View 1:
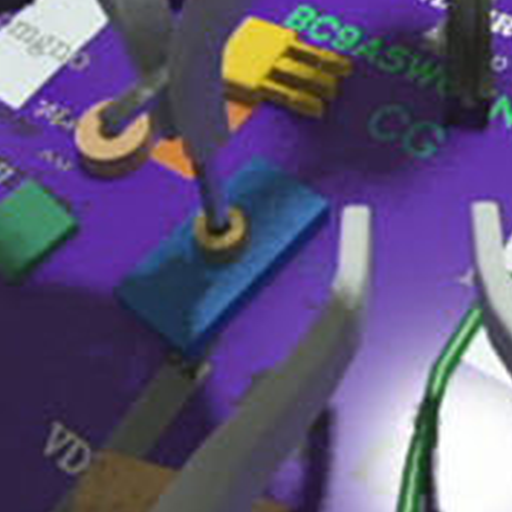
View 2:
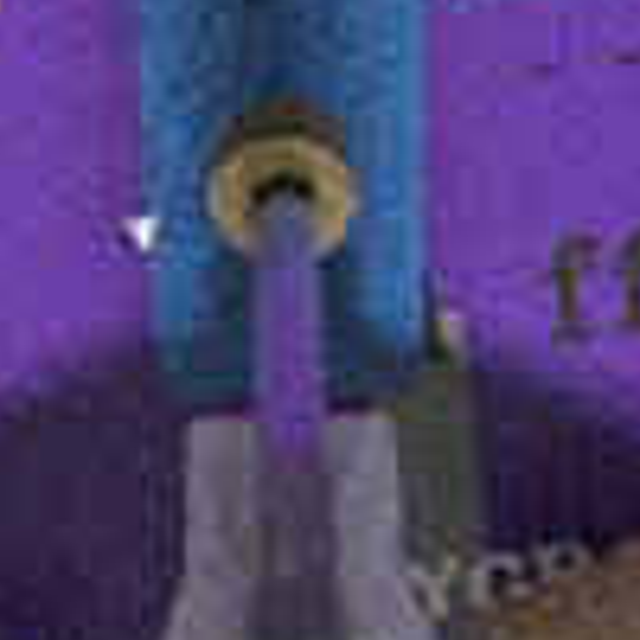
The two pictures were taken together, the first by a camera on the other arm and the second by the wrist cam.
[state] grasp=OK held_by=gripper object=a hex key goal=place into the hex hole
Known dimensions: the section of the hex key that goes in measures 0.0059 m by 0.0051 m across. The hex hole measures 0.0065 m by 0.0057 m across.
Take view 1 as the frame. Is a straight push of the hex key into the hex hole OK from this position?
Yes. It's lined up and straight, so push it straight in.
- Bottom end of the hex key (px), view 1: [216, 218]
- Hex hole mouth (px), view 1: [218, 225]
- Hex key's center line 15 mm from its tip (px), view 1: [207, 181]
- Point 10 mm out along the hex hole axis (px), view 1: [212, 201]
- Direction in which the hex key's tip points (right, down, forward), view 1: [-0.03, 0.57, 0.82]
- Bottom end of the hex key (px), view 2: [284, 221]
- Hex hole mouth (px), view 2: [284, 204]
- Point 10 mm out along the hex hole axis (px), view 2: [286, 267]
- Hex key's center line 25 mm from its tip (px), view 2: [290, 395]
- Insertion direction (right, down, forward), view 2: [0.00, -0.60, 0.80]
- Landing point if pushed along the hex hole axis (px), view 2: [284, 204]
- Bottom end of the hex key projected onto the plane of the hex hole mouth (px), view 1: [218, 225]
